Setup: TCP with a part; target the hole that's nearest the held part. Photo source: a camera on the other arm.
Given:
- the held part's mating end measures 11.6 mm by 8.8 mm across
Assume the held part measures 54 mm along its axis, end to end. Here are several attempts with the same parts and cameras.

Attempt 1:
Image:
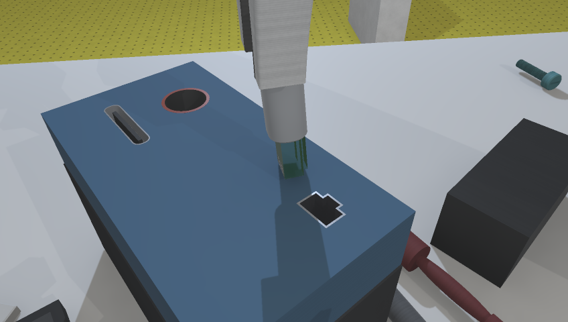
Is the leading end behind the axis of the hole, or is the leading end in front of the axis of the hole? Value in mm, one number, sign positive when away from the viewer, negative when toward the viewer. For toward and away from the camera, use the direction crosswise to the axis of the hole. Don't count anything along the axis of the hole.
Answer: +17.4

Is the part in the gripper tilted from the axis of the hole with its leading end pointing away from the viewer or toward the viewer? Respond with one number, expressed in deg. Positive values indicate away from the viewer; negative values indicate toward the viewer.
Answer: -4.9
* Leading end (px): (290, 168)
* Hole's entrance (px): (320, 208)
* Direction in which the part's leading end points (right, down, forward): [0.10, 0.82, 0.57]

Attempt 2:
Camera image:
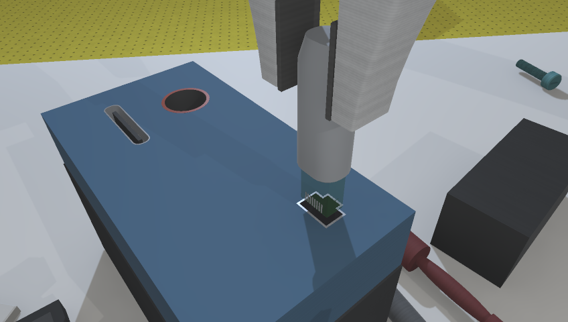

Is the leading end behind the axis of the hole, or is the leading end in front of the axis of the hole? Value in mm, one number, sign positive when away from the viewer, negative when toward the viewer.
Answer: 0.0

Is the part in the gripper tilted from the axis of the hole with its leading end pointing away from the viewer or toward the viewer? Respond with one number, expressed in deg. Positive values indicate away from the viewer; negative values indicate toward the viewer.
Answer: 0.0
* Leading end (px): (321, 202)
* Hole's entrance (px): (320, 208)
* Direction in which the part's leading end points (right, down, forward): [0.02, 0.77, 0.64]

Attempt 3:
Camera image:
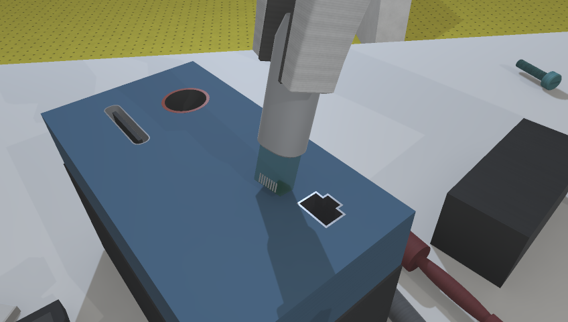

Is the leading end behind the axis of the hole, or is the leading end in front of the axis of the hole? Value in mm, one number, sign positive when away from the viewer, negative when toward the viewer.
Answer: +8.8

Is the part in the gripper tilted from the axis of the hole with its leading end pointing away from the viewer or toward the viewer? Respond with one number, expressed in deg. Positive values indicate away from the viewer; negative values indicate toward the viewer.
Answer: -9.7
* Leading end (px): (273, 184)
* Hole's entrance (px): (320, 208)
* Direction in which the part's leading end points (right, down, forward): [-0.18, 0.85, 0.50]

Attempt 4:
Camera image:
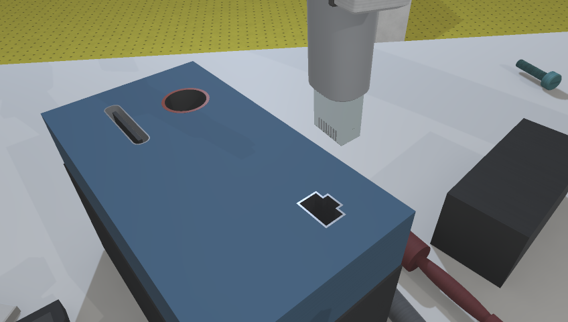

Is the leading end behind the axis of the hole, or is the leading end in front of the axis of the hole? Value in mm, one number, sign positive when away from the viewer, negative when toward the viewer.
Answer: +3.4

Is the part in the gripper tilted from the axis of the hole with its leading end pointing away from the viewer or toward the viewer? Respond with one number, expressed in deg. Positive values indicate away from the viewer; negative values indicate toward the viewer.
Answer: +4.9
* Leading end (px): (336, 130)
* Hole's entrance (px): (320, 208)
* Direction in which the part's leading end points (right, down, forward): [0.06, 0.71, 0.70]

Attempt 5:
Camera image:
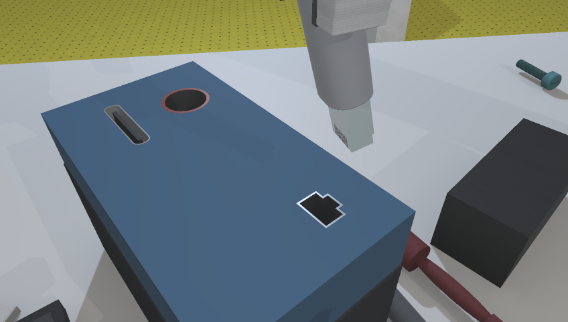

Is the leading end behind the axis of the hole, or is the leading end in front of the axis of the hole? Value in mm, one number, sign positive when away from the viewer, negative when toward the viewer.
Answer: +5.4

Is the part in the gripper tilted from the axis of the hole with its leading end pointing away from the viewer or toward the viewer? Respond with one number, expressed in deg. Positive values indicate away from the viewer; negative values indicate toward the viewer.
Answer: +4.1
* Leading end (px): (352, 137)
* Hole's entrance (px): (320, 208)
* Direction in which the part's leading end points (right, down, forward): [0.24, 0.72, 0.65]

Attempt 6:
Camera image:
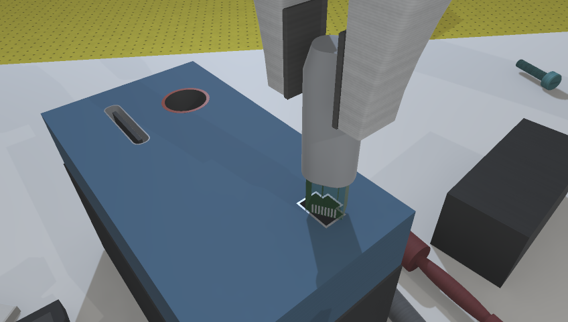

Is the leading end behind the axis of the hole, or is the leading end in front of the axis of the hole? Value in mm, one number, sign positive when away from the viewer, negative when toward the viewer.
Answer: -0.9

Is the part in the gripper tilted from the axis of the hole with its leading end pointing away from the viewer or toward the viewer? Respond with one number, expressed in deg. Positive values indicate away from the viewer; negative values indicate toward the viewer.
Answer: 0.0
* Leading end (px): (326, 208)
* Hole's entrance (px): (320, 208)
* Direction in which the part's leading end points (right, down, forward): [0.02, 0.77, 0.64]

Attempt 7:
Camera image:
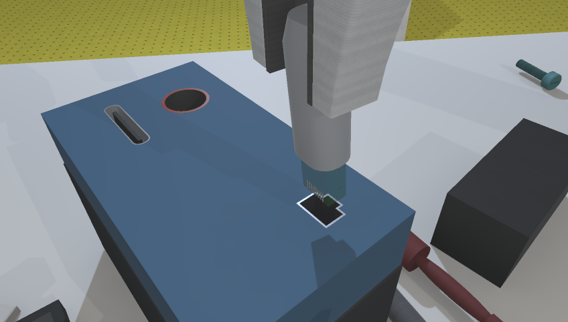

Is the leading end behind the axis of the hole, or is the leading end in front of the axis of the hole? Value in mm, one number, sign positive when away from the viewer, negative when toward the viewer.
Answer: -1.7

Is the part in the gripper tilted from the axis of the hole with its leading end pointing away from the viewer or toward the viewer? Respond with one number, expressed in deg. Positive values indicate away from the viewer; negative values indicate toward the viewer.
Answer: +3.7
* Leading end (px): (324, 190)
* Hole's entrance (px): (320, 208)
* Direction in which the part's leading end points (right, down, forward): [0.10, 0.73, 0.68]

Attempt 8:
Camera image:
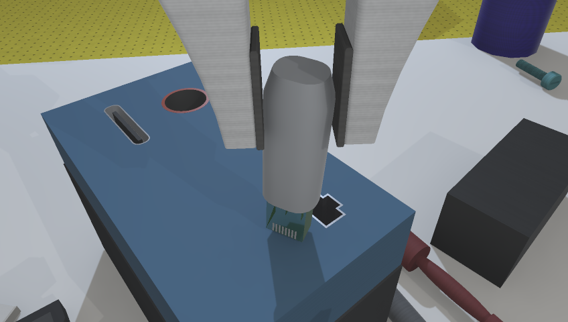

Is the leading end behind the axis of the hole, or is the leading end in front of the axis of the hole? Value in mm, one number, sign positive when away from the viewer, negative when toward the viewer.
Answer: -9.0

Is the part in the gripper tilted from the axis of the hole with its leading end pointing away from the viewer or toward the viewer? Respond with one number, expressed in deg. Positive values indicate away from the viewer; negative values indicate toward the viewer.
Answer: +4.0
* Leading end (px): (288, 227)
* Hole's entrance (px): (320, 208)
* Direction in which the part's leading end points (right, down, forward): [-0.04, 0.72, 0.70]
